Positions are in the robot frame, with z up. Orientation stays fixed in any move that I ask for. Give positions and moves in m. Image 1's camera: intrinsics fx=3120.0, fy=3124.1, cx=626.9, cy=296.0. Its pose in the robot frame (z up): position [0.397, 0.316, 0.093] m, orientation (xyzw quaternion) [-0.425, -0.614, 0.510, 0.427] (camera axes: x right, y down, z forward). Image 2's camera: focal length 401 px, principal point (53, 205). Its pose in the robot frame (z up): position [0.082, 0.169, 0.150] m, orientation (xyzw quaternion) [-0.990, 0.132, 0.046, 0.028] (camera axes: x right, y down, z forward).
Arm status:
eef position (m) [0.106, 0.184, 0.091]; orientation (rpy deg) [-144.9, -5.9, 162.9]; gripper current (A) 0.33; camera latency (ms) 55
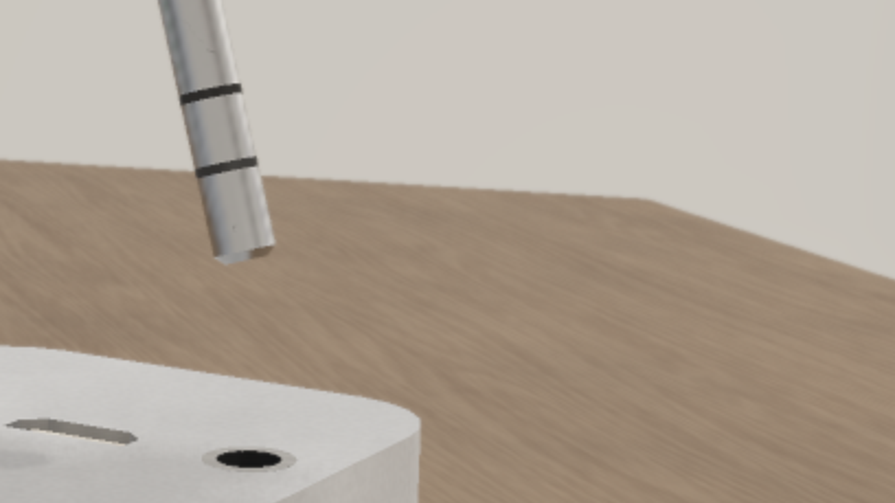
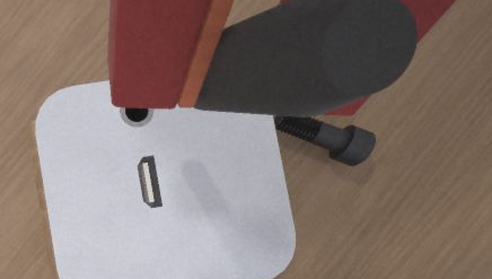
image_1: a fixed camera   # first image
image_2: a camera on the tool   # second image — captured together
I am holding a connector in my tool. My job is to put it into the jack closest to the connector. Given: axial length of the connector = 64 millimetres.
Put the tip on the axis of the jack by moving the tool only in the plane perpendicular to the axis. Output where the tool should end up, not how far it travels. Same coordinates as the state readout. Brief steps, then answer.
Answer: Now at [0.106, 0.184, 0.091]
Move by [-0.001, 0.000, 0.000]
x: 0.106 - 0.001 = 0.105
y: 0.184 + 0.000 = 0.184
z: 0.091 + 0.000 = 0.091
=> [0.105, 0.184, 0.091]
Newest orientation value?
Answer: [-144.9, -5.9, 162.9]
